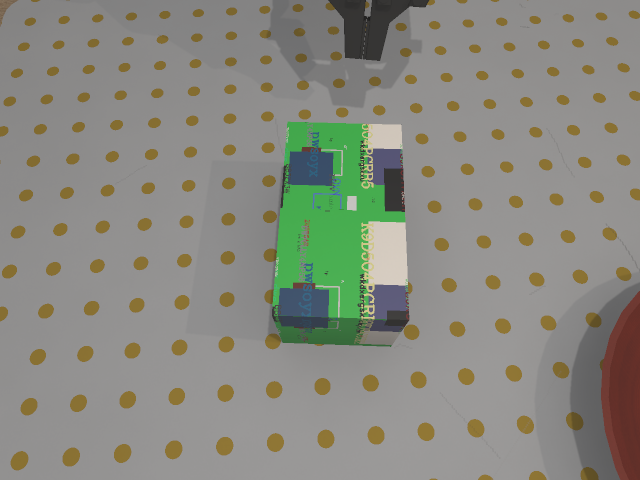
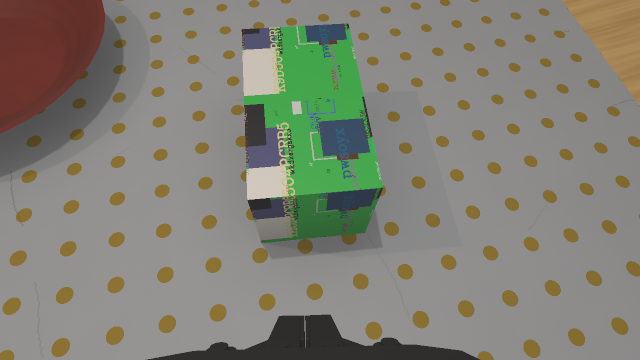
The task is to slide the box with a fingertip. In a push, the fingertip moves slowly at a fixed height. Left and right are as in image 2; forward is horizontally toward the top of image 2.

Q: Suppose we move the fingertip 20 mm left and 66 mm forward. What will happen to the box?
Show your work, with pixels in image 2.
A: The push goes from (305, 330) to (259, 155).
In image 2, it goes mostly up.
The center of mass is at (304, 133). Projected to the push's height, it's at (304, 109).
The push's line passes left of the center of mass.
Pushing up, left of the center of mass, turns it clockwise.
Answer: It slides, and turns clockwise by about 15° (seen from above).
